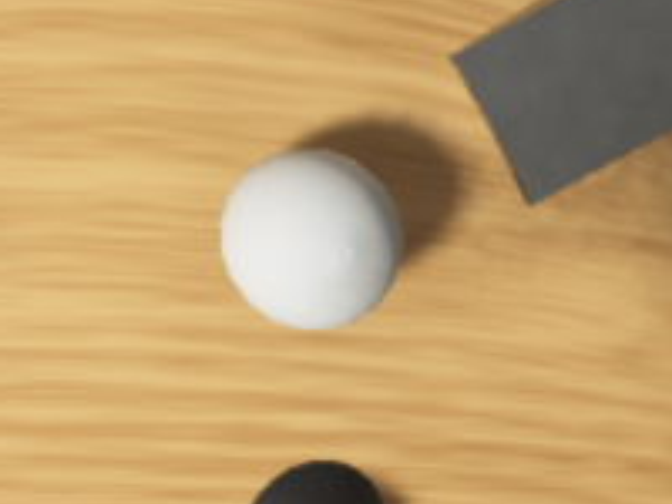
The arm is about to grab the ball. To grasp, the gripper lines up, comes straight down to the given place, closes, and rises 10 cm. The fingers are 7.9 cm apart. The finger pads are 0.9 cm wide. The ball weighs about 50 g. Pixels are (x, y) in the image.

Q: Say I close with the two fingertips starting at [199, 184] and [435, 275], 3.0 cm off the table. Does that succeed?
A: Yes
